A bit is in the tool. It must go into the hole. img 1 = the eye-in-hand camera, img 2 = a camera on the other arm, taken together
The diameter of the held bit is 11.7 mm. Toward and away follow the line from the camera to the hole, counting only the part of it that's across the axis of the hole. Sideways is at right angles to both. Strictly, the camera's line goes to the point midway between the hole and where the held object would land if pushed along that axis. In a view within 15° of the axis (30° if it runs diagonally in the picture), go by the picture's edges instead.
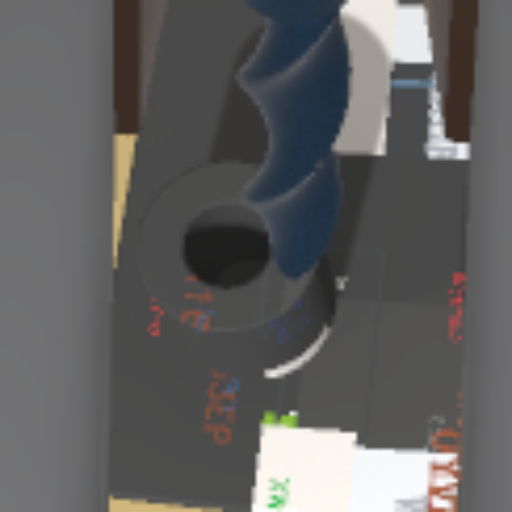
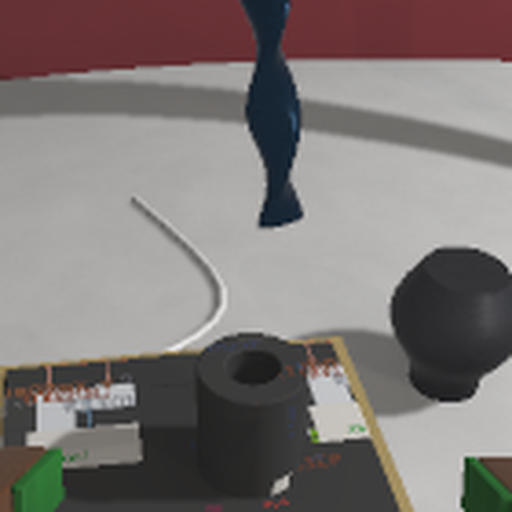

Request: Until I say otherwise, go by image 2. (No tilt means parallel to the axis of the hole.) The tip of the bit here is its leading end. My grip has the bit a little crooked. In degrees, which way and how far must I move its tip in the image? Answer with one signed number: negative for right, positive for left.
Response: 6.4°
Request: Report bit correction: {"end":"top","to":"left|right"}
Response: {"end":"top","to":"right"}
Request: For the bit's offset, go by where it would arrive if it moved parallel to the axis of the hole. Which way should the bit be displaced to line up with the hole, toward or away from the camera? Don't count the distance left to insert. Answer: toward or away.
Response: toward
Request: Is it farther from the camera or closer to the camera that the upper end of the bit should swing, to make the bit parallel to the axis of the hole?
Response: closer
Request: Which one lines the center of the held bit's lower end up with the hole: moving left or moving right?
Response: left
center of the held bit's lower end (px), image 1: (290, 237)
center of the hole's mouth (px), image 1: (227, 243)
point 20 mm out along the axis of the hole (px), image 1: (207, 198)
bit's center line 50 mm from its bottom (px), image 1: (294, 43)
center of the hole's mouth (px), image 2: (252, 365)
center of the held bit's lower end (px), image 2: (280, 220)
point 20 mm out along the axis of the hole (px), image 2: (255, 294)
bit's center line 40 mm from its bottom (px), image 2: (268, 45)
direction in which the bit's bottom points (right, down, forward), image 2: [0.07, 0.82, 0.57]
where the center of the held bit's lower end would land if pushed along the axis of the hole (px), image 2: (274, 330)
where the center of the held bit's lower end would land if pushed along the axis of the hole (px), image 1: (311, 302)
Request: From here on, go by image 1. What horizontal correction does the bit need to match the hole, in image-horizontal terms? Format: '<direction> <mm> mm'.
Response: left 8 mm
